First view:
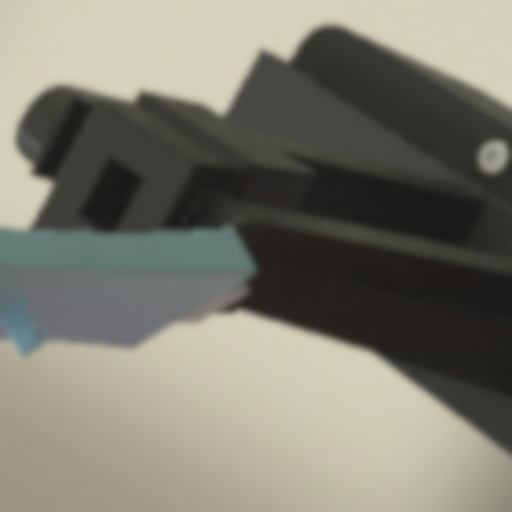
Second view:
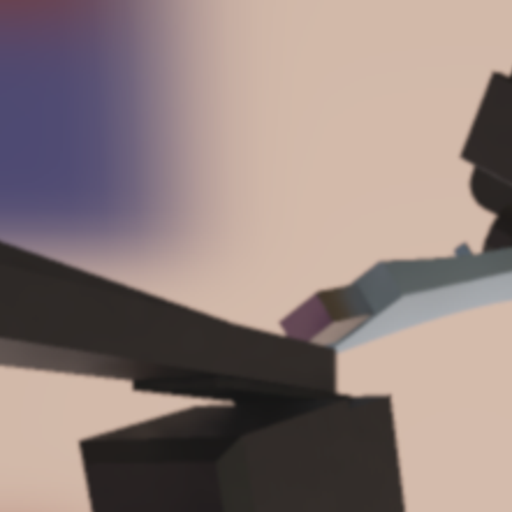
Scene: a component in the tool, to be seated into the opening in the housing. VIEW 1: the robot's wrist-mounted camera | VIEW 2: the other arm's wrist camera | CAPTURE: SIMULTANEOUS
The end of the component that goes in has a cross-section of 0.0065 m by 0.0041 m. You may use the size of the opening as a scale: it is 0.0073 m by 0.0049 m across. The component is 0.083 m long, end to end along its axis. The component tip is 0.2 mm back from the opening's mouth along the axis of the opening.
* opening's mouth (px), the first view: [110, 197]
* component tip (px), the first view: [215, 290]
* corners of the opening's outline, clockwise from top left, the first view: [109, 155], [145, 178], [112, 239], [76, 215]
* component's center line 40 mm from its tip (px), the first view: [34, 287]
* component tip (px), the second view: [305, 322]
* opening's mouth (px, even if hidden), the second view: [338, 455]
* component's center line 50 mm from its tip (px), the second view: [491, 278]
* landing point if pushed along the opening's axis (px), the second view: [304, 322]
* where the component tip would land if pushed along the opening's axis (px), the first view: [216, 290]
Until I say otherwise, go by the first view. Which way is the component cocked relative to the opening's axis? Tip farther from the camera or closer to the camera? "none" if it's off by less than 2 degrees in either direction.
none
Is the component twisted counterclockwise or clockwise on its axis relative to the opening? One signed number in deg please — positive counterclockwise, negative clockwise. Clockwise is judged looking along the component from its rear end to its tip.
-28
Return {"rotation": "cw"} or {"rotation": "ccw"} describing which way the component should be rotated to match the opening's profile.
{"rotation": "ccw"}
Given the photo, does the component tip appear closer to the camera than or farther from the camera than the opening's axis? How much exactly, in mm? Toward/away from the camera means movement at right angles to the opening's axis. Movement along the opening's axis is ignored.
closer, 12.5 mm
